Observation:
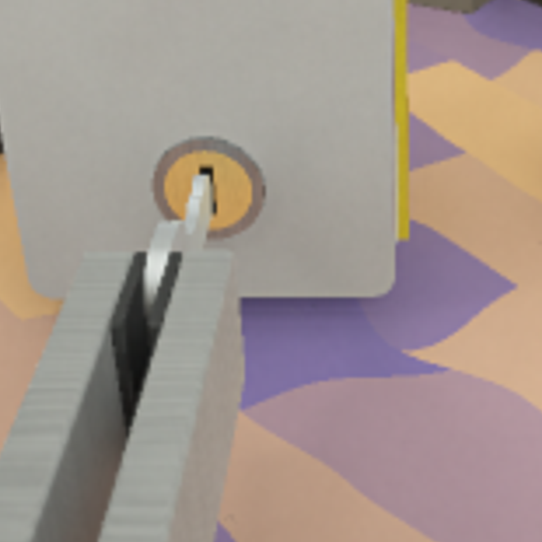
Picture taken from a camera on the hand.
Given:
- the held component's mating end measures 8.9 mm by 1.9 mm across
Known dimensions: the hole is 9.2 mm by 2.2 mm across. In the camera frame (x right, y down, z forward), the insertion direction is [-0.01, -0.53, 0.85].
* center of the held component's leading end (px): (205, 186)
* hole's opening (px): (208, 190)
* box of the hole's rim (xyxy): [199, 166, 217, 214]
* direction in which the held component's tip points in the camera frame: [-0.01, -0.53, 0.85]
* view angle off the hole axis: 28°
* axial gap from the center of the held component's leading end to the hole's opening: 4.3 mm
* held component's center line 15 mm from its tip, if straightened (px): (192, 229)
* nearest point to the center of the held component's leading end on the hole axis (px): (205, 202)
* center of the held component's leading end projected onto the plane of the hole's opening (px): (208, 174)
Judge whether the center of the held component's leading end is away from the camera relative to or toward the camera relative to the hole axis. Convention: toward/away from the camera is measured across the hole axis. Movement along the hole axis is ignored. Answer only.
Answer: toward
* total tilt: 0°
